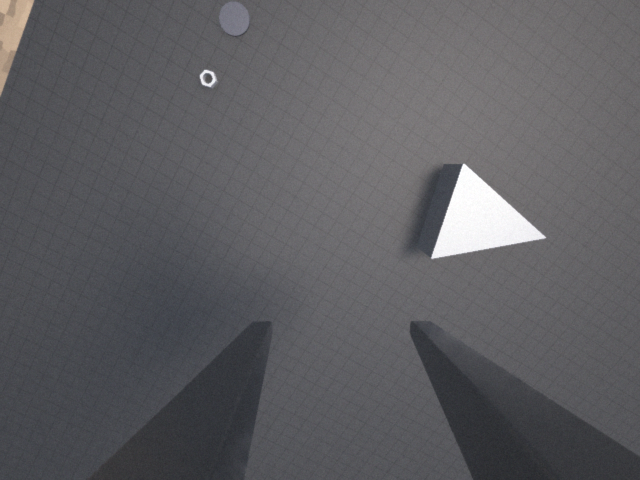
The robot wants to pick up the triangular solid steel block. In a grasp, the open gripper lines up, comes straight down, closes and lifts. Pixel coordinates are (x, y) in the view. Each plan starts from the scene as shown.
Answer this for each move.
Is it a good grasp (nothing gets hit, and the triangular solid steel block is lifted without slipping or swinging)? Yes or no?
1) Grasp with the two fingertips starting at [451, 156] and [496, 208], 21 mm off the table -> No
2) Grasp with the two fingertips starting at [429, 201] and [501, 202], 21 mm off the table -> No
